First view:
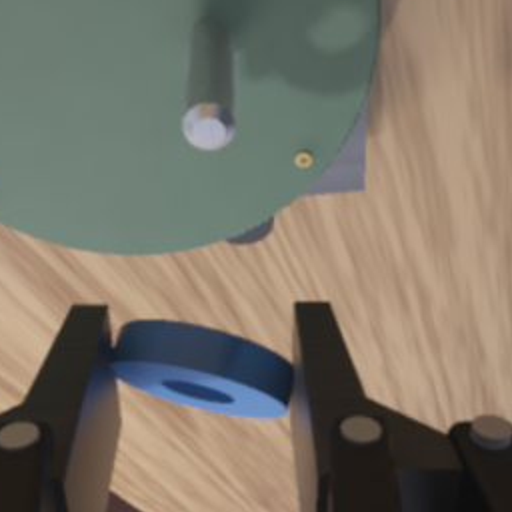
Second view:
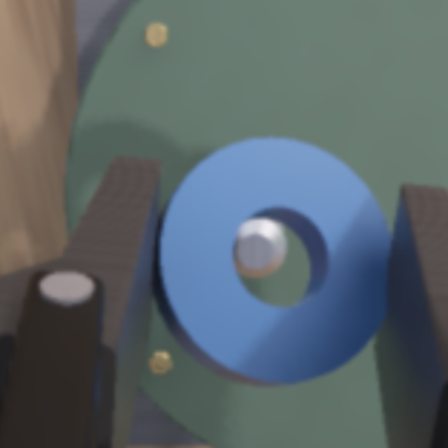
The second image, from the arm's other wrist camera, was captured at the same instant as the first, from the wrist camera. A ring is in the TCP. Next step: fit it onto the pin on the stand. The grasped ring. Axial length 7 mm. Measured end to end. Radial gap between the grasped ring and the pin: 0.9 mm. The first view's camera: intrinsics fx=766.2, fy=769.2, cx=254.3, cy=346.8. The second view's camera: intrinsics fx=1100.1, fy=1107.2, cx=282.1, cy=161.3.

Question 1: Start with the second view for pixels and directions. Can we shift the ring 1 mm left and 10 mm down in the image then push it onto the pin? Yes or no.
No. Swing the ring's back end 17 degrees left and 25 degrees down in the image, pivoting on its leading end. Then make that move, and push it straight on.
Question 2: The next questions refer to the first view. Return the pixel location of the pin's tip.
(209, 132)
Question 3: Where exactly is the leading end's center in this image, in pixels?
(208, 352)
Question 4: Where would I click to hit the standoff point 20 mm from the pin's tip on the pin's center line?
(207, 193)
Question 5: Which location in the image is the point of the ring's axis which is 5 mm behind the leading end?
(200, 381)
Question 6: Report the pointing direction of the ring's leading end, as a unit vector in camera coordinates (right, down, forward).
[0.23, -0.94, 0.26]
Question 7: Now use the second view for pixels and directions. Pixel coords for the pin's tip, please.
(255, 251)
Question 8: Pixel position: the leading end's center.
(264, 267)
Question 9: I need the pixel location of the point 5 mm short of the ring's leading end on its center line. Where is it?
(277, 259)
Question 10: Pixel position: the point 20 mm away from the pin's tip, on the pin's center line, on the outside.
(256, 284)
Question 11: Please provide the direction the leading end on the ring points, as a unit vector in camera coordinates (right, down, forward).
[-0.31, 0.27, 0.91]
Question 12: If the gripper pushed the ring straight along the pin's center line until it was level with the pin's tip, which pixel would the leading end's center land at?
(261, 190)
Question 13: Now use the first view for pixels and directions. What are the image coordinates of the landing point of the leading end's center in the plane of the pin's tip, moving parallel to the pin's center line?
(211, 178)
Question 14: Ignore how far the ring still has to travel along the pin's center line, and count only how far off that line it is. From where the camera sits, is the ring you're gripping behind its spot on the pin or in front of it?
Behind
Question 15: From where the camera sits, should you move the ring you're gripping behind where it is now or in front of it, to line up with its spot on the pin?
In front
